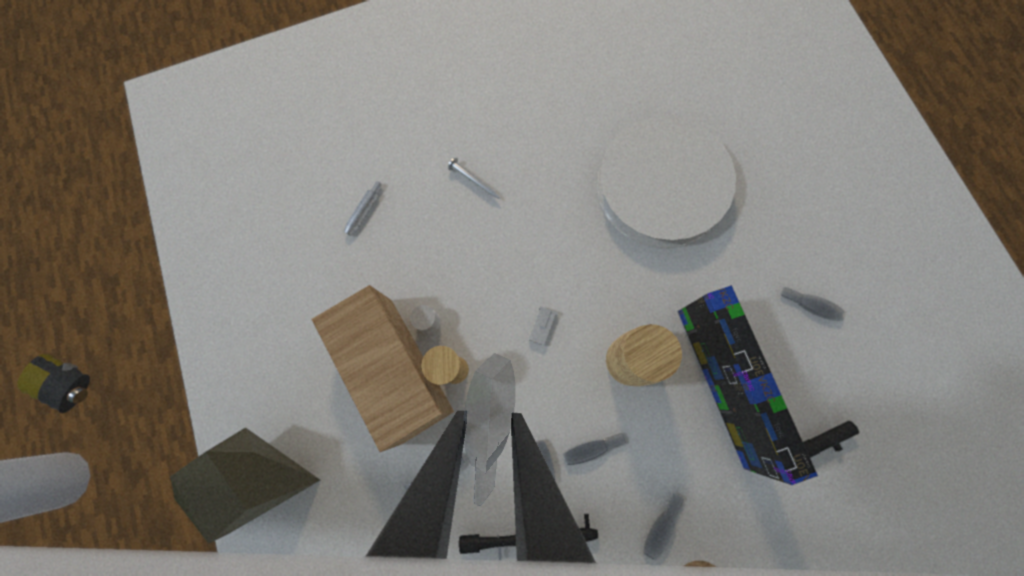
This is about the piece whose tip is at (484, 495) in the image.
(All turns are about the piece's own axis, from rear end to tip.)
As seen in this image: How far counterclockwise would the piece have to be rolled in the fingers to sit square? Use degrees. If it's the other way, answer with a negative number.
31
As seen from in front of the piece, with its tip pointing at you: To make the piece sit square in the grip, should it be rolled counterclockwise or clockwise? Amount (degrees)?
31° clockwise
